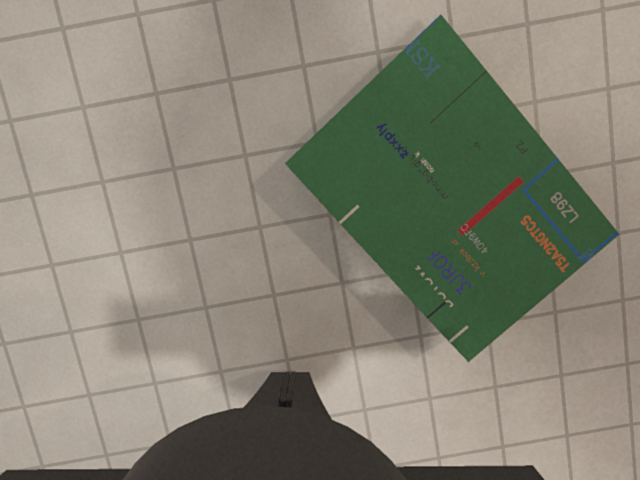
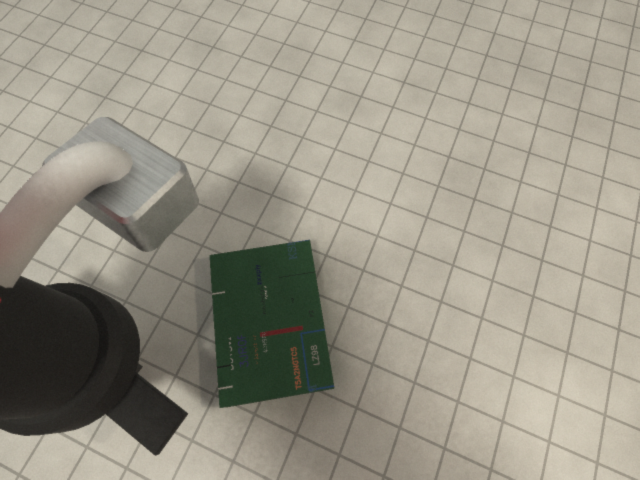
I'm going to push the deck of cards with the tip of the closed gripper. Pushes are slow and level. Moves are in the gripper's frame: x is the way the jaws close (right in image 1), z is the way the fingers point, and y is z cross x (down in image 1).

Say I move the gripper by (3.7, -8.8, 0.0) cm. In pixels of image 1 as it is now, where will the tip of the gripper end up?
(392, 149)

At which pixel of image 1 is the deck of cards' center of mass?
(444, 199)

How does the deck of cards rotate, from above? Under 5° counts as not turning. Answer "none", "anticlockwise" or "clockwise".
clockwise

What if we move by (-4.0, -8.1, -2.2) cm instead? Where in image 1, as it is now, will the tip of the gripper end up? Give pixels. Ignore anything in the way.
(138, 159)

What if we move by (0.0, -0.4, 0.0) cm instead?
(290, 373)
